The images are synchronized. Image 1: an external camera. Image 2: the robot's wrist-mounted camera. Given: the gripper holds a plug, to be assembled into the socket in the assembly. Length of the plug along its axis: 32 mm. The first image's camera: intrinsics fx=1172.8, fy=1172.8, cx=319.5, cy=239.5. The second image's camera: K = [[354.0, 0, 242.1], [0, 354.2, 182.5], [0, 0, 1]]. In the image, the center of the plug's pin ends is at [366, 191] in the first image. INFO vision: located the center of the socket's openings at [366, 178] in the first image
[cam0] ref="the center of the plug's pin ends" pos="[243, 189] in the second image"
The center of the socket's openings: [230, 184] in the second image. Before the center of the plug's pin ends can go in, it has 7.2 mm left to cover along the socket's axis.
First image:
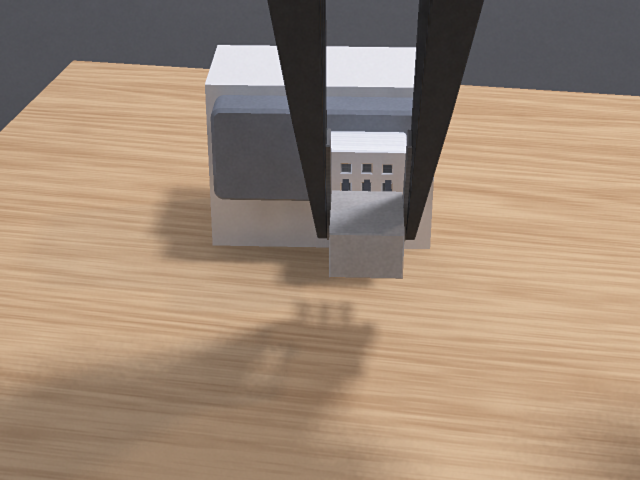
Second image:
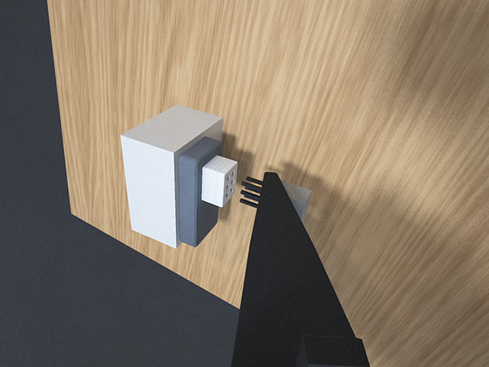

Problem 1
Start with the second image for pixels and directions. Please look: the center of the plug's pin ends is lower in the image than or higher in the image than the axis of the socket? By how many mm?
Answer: higher, 0.1 mm

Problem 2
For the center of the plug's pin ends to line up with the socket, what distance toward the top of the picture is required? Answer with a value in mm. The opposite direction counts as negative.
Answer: -0.1

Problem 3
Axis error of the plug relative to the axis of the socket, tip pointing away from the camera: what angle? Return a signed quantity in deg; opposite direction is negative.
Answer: 0

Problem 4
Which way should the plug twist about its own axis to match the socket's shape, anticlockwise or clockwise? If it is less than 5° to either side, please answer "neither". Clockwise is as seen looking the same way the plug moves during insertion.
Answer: neither

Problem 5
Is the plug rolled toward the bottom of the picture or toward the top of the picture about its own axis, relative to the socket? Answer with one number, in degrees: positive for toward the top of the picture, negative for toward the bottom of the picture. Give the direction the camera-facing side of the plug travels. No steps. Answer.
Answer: 0

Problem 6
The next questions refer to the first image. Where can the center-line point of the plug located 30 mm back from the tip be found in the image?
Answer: [366, 252]

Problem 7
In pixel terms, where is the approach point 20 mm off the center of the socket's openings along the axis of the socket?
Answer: [366, 215]

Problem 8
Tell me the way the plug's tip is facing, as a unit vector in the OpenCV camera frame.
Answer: [0.04, -0.48, 0.88]

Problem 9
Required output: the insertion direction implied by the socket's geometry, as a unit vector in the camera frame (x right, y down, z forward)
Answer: [0.03, -0.48, 0.88]

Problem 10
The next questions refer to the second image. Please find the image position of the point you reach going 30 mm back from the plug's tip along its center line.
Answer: [301, 209]

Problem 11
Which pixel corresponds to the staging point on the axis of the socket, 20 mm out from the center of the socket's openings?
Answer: [267, 197]

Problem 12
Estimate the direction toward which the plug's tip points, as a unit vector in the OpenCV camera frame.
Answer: [-0.90, -0.31, 0.31]

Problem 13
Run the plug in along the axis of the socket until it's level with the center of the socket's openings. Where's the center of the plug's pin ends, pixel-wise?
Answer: [230, 184]

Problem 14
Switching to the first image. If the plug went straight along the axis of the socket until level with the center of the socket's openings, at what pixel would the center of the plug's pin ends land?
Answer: [366, 178]
